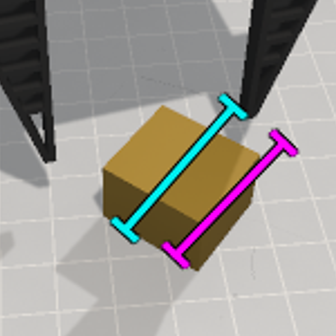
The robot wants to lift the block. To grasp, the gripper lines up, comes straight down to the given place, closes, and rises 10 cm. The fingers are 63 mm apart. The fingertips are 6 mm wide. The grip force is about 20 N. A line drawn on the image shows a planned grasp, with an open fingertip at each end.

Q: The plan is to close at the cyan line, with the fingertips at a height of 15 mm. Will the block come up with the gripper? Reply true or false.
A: true
